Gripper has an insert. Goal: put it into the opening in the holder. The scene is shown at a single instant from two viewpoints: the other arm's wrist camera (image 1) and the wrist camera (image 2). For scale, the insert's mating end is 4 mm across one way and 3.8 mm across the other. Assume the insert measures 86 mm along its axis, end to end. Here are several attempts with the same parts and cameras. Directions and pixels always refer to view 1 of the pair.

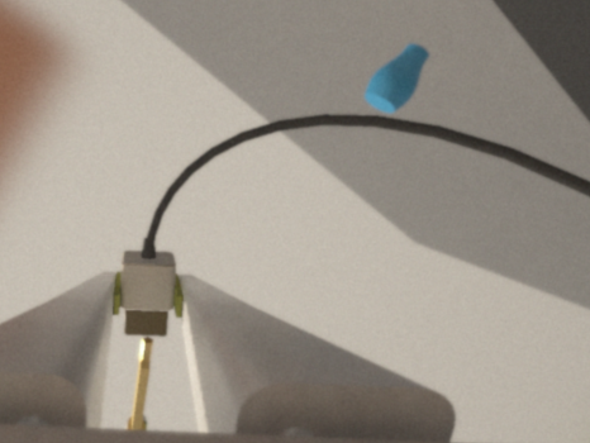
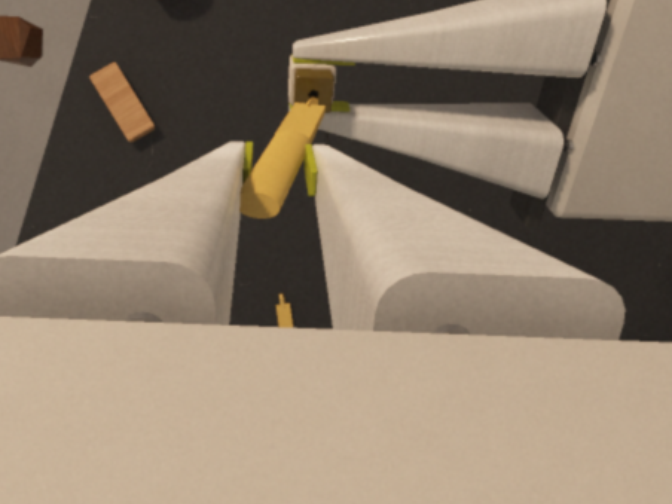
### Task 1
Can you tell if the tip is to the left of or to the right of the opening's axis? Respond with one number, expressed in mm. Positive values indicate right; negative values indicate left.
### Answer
1.1
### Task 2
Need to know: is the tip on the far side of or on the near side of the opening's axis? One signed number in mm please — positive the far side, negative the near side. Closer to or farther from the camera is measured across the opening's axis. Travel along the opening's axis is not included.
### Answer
0.3
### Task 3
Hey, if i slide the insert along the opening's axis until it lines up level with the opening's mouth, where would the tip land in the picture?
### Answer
(148, 327)

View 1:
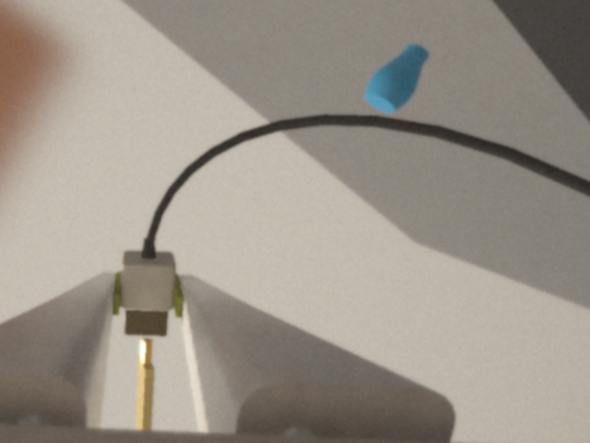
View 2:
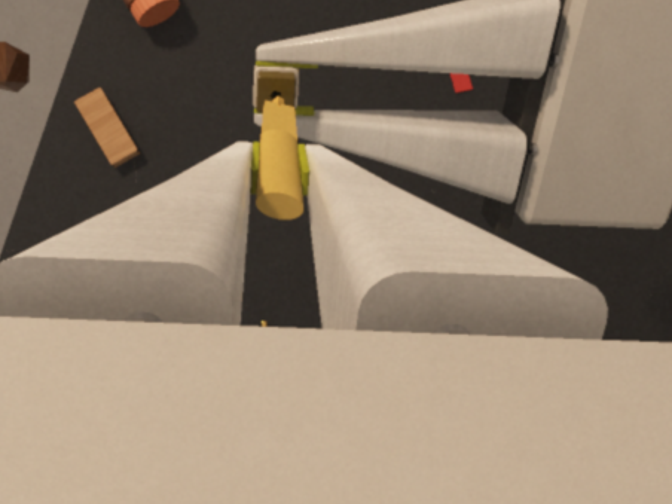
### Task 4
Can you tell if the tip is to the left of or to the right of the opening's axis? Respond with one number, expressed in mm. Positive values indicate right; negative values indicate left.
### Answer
1.0
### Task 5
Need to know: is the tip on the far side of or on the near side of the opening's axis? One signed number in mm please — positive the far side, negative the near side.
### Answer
-1.0
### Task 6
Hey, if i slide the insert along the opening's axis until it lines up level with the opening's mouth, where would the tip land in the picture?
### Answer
(148, 329)

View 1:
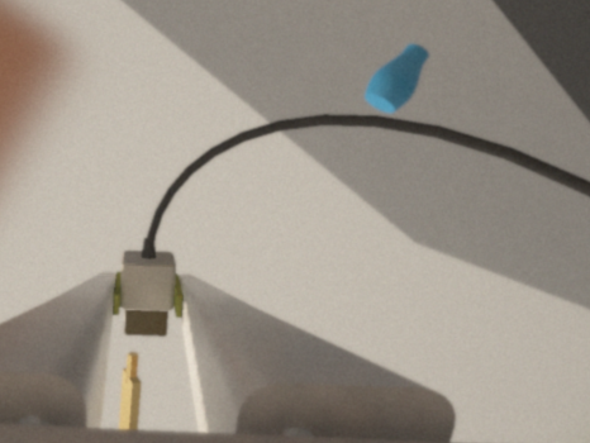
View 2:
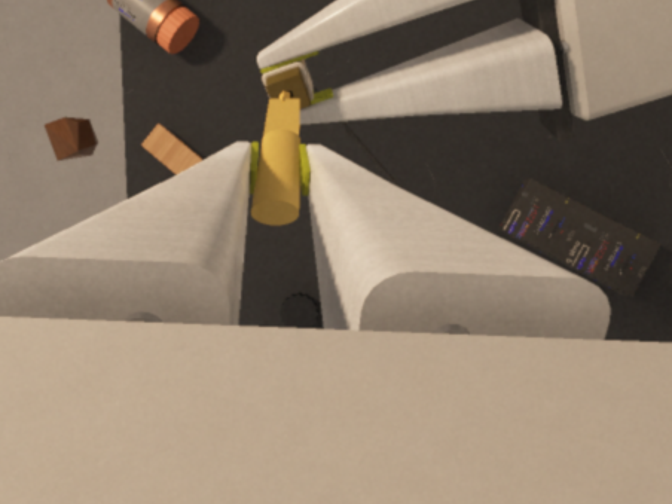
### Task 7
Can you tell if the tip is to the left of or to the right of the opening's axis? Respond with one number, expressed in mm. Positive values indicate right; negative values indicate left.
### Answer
-3.7
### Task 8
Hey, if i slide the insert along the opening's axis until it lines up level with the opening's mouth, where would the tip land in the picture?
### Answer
(134, 327)

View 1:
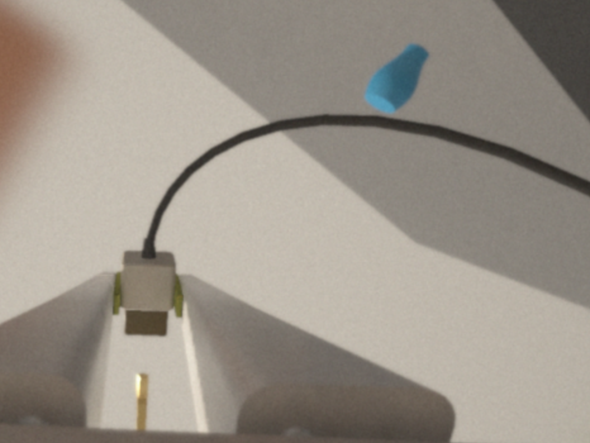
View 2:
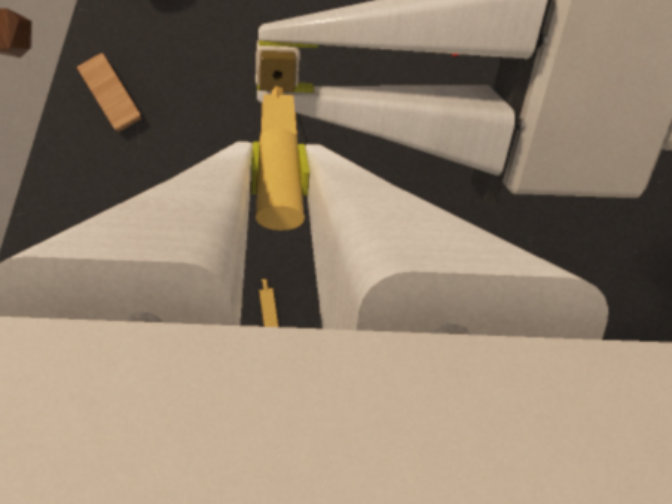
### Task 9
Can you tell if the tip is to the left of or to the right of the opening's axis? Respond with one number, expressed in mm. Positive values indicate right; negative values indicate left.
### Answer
0.0
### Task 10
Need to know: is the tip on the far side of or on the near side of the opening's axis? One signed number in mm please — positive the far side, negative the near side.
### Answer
0.0
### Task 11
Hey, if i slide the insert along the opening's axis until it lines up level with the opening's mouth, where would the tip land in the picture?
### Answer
(145, 327)
